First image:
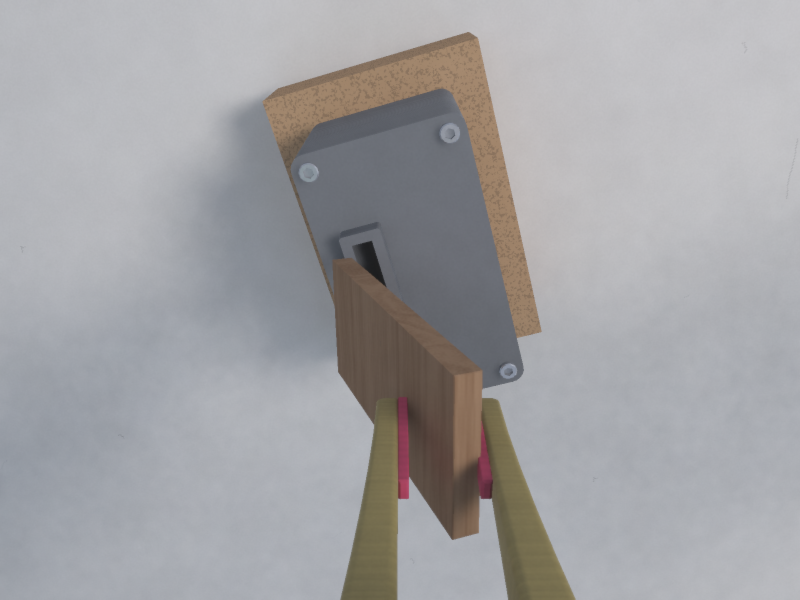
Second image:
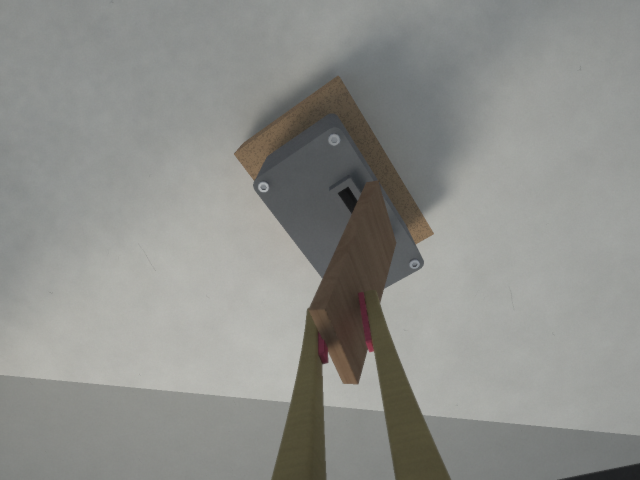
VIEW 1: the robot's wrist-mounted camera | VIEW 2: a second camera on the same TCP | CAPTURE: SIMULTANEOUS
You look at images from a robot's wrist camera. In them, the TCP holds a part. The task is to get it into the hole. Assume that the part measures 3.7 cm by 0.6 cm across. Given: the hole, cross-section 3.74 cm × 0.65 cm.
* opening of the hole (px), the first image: (378, 296)
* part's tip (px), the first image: (344, 316)
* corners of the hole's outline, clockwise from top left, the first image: (351, 245), (371, 240), (404, 343), (385, 348)
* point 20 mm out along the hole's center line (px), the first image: (376, 324)
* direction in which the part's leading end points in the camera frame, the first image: [-0.35, -0.30, 0.89]
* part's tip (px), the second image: (381, 213)
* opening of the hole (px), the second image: (361, 218)
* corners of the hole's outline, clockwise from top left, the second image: (337, 193), (348, 186), (384, 241), (374, 247)
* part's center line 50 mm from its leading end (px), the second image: (359, 277)
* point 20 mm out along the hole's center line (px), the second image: (365, 233)
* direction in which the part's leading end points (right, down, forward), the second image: [0.30, -0.57, 0.76]
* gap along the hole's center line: 9 mm
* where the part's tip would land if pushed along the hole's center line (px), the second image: (379, 207)
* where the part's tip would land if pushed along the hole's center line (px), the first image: (346, 304)
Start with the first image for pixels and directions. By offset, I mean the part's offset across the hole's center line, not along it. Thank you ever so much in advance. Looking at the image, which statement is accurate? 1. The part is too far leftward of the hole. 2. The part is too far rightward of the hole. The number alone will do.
1
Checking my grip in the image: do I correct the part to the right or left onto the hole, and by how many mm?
Right, 10 mm
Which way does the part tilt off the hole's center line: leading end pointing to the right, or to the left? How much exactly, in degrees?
left, 19°
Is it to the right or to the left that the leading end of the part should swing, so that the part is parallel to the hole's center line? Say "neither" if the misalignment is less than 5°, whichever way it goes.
right
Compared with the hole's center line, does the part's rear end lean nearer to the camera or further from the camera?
nearer
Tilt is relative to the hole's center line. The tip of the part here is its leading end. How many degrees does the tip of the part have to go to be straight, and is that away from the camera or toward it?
9°, toward the camera
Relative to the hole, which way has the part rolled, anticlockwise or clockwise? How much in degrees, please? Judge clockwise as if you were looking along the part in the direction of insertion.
clockwise, 16°
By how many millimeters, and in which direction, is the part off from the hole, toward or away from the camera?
4 mm away from the camera
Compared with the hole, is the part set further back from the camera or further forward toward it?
Further back
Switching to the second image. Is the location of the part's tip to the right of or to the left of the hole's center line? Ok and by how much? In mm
right, 11 mm
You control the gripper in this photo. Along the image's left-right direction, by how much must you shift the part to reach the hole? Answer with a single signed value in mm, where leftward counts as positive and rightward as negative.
+11 mm
